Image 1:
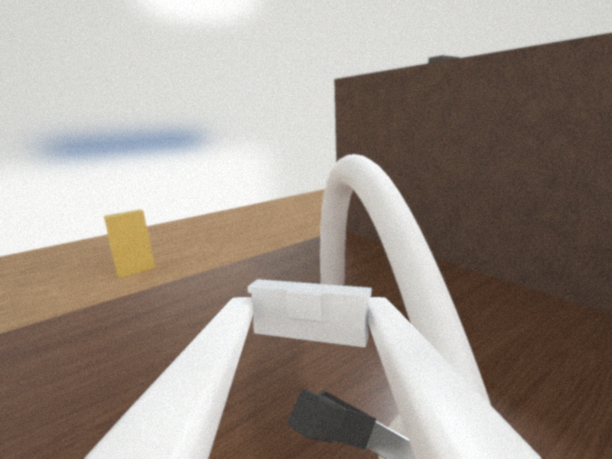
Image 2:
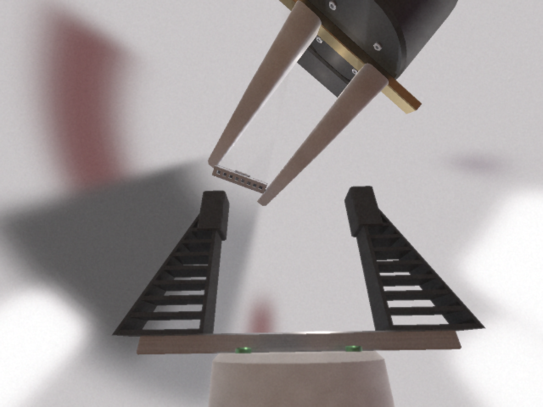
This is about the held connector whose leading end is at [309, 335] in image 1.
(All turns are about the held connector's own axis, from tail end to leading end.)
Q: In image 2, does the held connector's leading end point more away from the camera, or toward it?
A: toward
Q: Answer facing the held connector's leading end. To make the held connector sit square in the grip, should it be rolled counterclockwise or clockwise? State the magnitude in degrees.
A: 18° clockwise
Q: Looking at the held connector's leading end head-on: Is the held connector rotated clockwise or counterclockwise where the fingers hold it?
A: counterclockwise
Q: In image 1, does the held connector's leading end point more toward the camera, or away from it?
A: away
